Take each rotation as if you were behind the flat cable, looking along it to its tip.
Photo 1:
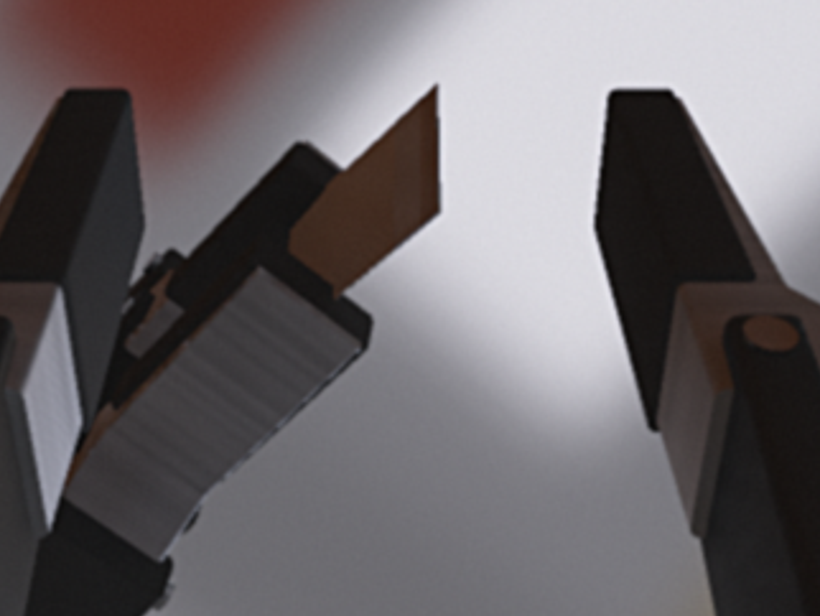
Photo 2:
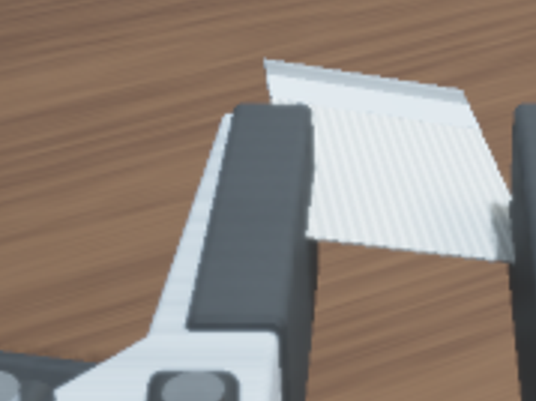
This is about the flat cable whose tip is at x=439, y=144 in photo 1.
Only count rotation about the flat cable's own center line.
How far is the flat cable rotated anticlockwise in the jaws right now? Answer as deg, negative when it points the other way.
-15.2
